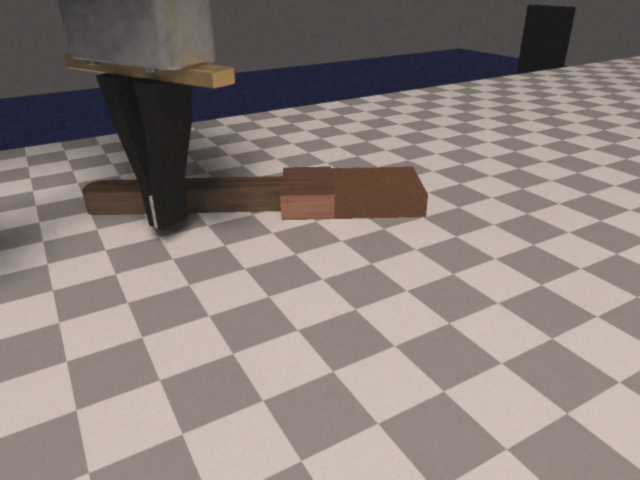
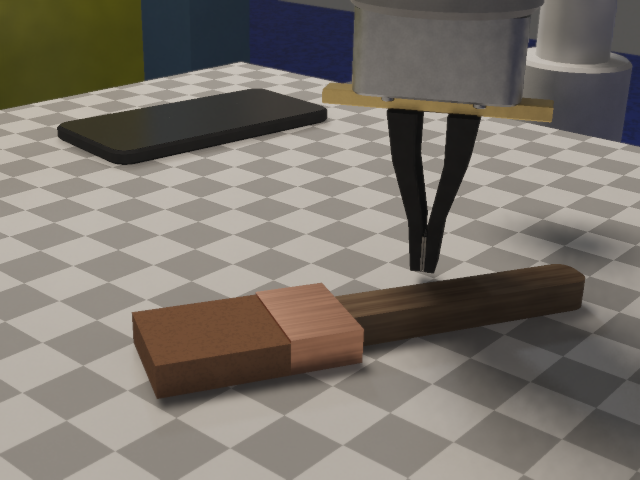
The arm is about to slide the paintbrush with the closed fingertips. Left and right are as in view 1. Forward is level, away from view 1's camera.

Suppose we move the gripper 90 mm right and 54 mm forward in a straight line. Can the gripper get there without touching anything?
No
